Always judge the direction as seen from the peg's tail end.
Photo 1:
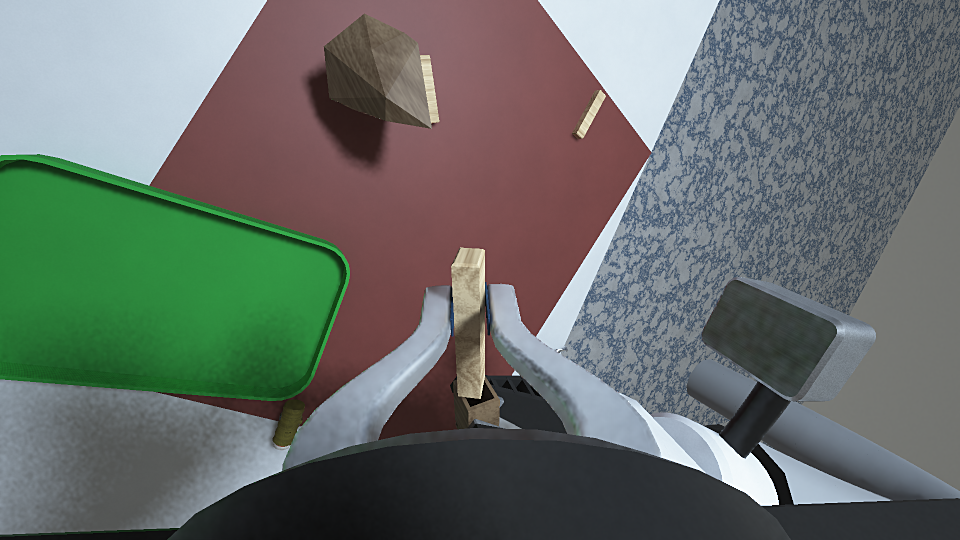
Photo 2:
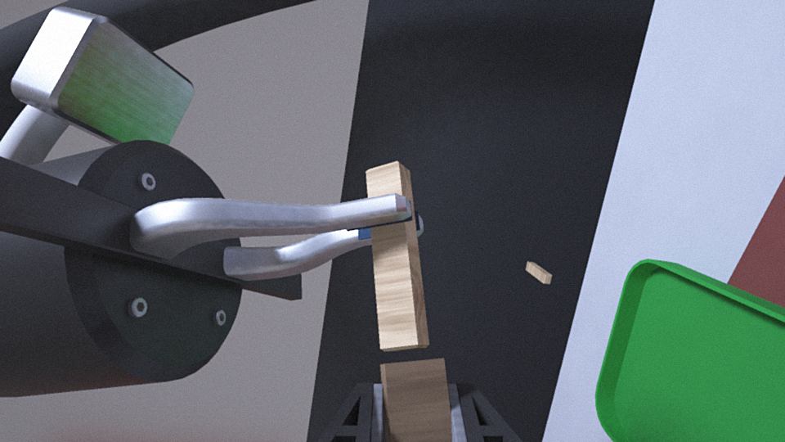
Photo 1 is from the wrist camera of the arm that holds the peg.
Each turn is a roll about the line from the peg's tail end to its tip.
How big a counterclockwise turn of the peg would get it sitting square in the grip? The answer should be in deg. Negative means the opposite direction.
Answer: +11

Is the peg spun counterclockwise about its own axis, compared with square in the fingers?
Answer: No

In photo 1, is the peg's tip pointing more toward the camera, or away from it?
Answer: Away
